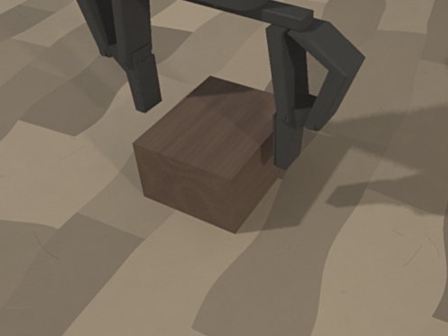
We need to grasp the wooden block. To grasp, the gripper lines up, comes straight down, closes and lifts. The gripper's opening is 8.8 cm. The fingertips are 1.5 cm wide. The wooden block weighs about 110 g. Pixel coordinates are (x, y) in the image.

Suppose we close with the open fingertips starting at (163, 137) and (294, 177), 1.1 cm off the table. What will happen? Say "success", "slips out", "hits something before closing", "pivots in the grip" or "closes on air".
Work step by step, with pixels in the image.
Way in: clear.
The fingers overlap it by 2.8 cm from their tips.
Width at the pads: 6.1 cm
Once gripped, the pads press on it head-on.
Weight: about 110 g
Center of mass: (221, 148), 0.3 cm horizontally from the middle of where it's gripped
The pads can hold that.
Answer: success
